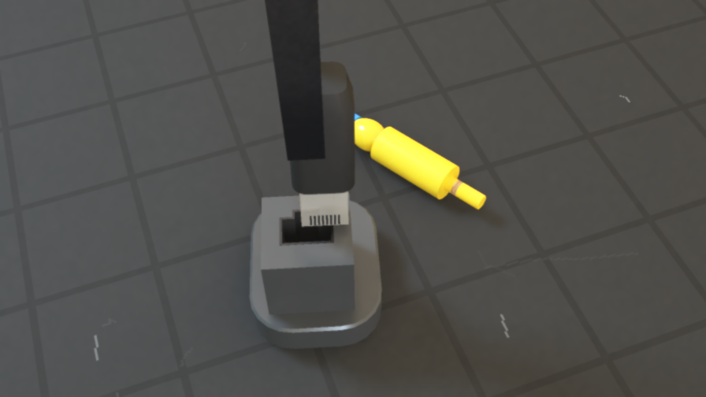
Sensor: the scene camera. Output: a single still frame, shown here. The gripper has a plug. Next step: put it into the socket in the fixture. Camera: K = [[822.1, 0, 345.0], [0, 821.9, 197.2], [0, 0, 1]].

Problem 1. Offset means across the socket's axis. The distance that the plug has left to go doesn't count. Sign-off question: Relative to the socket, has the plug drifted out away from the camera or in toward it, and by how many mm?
Out away from the camera, 2.3 mm

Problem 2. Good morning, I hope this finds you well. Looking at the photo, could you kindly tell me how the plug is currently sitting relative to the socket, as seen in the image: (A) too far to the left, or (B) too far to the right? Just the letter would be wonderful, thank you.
B

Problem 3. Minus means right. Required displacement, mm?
4.9 mm

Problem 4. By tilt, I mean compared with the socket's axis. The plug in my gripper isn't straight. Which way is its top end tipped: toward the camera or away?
Away from the camera.
